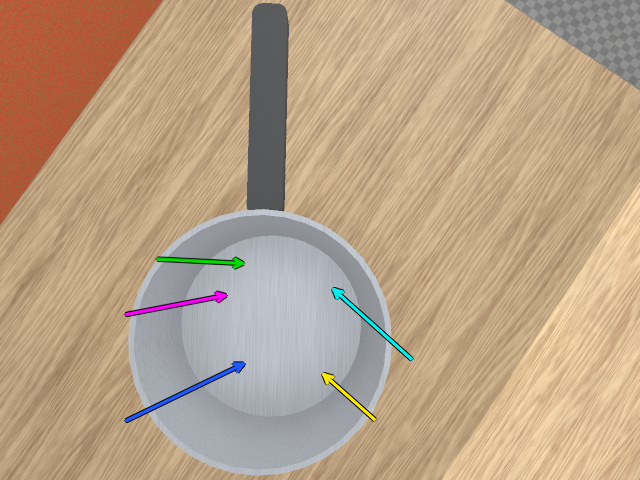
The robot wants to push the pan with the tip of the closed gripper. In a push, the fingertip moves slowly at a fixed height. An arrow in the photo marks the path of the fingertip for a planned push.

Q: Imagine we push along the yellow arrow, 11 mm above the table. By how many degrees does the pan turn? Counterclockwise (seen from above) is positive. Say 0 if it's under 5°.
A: 0

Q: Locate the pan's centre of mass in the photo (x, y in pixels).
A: [268, 318]
